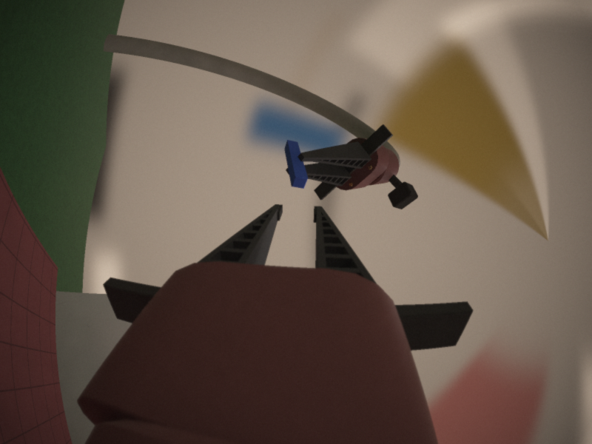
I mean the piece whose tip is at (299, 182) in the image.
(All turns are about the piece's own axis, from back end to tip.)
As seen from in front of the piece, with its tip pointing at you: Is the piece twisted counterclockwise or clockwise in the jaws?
Counterclockwise
